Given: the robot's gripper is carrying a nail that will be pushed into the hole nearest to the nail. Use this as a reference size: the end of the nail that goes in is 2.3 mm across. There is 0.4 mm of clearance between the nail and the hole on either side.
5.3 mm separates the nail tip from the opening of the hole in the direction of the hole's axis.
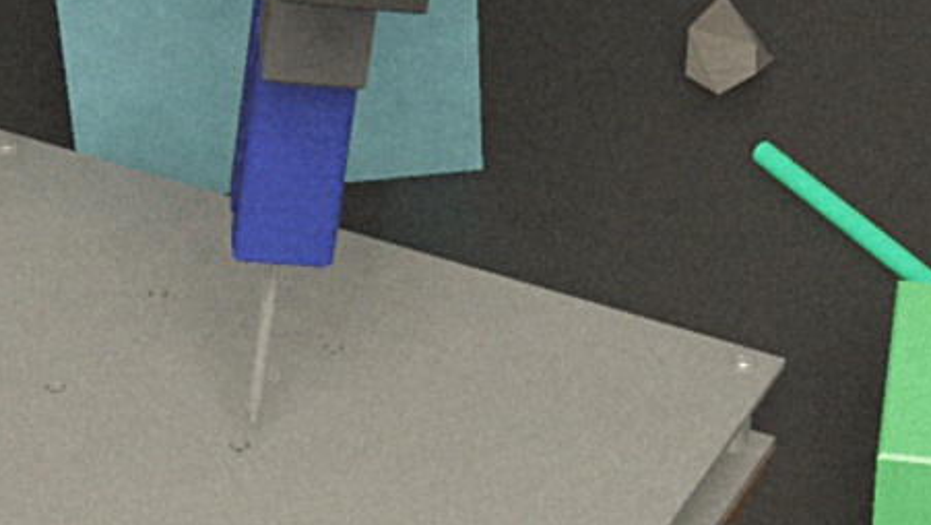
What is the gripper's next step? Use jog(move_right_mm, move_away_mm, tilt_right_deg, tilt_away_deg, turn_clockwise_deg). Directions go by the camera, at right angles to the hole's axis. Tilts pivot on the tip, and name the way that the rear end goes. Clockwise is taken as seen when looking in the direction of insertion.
jog(-1.7, 2.1, -4, 0, 0)
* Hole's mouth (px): (239, 445)
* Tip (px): (251, 424)
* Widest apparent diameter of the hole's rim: 21 px
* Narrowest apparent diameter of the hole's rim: 12 px
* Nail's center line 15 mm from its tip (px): (263, 339)
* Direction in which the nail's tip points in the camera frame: [-0.17, 0.90, 0.40]
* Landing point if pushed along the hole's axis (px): (250, 453)
